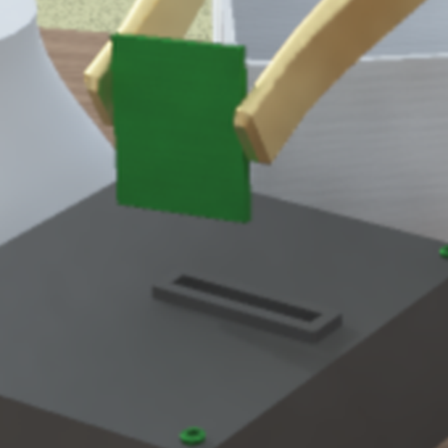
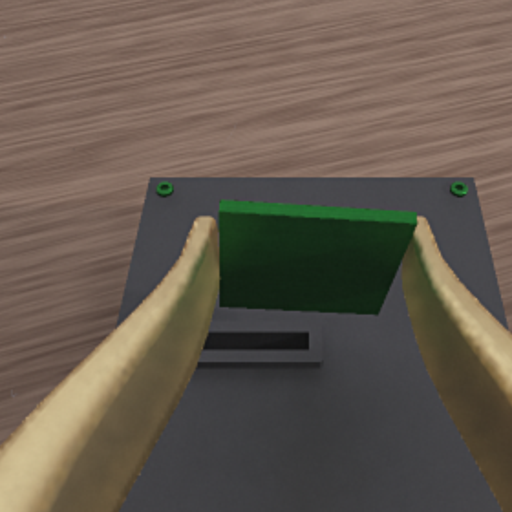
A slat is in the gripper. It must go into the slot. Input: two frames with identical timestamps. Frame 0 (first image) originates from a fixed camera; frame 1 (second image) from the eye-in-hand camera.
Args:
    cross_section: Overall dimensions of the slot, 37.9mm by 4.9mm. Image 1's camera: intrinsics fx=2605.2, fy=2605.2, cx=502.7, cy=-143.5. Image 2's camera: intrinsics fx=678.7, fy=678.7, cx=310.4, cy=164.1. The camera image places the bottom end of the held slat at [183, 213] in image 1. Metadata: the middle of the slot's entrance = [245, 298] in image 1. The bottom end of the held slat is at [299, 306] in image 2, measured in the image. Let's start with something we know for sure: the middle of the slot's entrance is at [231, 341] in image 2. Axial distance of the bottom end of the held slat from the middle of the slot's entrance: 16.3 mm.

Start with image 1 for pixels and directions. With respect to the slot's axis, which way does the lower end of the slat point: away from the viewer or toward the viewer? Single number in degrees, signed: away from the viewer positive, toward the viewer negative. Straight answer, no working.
-9

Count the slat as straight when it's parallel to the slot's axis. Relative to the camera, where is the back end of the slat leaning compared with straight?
Away from the camera

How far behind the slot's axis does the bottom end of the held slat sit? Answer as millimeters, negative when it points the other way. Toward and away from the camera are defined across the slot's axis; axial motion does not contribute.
10.6
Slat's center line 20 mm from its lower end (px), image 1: [180, 125]
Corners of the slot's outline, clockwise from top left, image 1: [169, 282], [183, 274], [323, 313], [310, 322]
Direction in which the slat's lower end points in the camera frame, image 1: [0.02, 0.99, 0.13]
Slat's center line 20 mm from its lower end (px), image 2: [308, 263]
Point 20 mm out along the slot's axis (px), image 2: [223, 294]
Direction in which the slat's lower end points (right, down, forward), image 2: [-0.10, 0.60, 0.80]
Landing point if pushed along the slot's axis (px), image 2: [300, 343]
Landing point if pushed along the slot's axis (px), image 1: [185, 279]

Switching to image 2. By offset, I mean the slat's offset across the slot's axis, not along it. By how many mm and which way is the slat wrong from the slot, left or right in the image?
16.6 mm right

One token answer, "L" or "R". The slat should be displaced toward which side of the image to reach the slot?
L

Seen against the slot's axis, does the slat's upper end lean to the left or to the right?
Right
